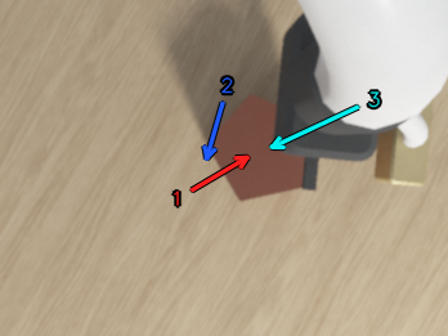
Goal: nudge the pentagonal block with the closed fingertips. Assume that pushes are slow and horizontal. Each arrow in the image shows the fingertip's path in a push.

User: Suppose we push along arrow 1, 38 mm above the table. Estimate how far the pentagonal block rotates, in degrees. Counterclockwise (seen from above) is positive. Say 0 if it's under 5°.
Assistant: 0
